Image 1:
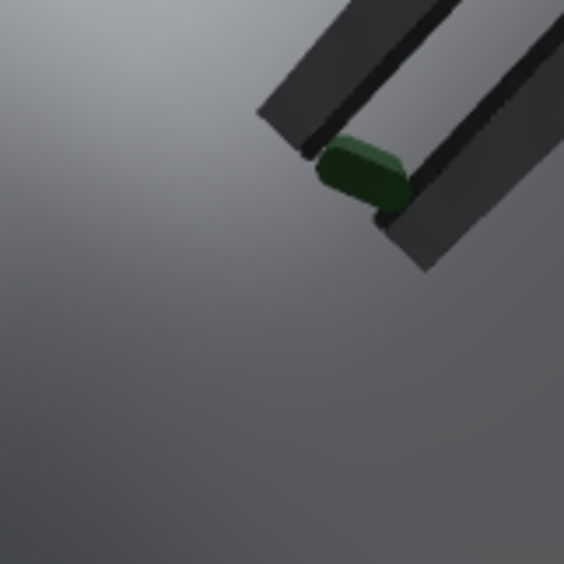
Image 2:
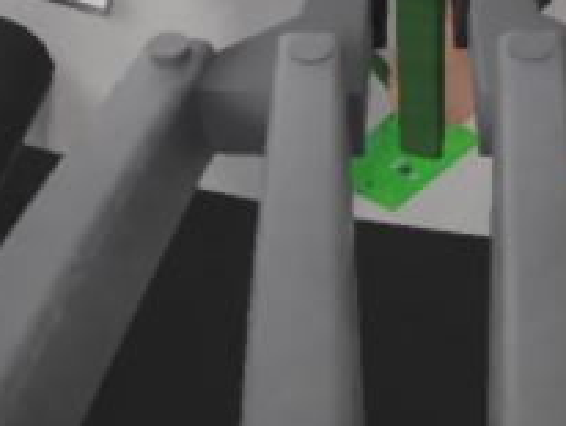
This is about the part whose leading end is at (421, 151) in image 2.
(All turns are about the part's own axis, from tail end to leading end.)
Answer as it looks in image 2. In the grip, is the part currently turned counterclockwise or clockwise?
Clockwise
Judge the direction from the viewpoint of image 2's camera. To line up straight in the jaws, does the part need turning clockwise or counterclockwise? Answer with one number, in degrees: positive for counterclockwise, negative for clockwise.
+19.9
